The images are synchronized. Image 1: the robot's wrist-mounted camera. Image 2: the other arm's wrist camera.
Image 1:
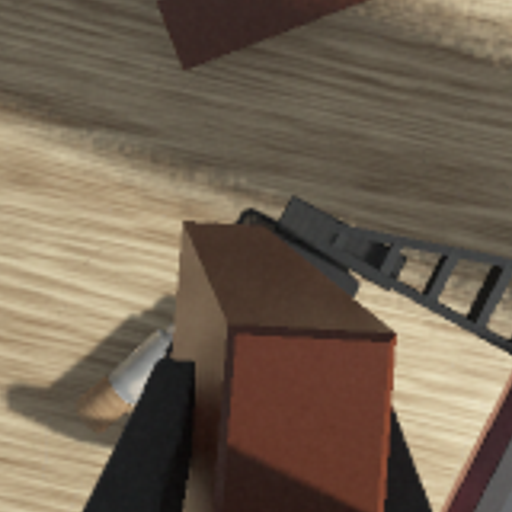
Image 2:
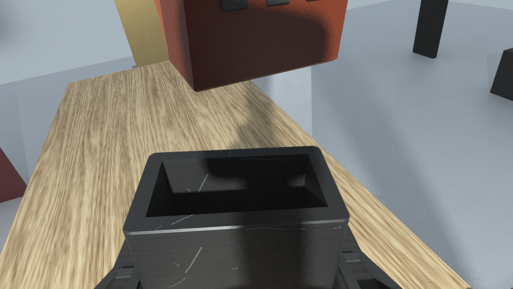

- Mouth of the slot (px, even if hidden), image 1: [257, 345]
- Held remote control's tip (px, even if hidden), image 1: [216, 310]
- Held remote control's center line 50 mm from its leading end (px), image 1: [235, 357]
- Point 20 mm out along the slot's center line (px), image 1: [260, 360]
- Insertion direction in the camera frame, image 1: [-0.06, 0.06, 1.00]
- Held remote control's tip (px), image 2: [254, 62]
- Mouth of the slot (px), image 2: [237, 181]
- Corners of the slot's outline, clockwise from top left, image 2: [162, 160], [307, 153], [328, 206], [145, 217]
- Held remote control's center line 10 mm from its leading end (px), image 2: [255, 19]
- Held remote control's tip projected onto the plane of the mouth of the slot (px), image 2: [254, 149]
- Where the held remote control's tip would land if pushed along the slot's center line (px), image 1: [217, 296]

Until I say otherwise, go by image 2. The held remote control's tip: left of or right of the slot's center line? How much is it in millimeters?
Right, 5 mm

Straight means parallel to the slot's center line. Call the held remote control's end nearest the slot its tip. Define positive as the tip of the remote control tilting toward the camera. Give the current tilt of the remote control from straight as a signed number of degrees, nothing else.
-4

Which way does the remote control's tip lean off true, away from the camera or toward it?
Away

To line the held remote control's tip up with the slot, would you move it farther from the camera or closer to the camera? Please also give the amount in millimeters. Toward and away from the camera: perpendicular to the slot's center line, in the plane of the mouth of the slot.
Closer, 14 mm

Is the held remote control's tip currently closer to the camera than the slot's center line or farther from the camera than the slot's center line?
Farther

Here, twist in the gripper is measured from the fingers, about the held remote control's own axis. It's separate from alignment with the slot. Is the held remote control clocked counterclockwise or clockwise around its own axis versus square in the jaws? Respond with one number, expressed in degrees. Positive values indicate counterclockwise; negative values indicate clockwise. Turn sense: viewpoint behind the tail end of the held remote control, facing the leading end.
-2

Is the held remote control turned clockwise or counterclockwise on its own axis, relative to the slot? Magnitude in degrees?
Counterclockwise, 24°

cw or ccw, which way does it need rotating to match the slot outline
cw

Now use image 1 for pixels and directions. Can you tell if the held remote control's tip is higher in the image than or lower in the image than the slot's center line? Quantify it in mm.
Higher, 11 mm

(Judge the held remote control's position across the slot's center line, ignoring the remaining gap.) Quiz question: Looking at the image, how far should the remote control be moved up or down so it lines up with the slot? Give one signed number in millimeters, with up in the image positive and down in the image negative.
-11 mm

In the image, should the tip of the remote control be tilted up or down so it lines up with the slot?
down

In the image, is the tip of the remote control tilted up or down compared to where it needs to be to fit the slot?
up
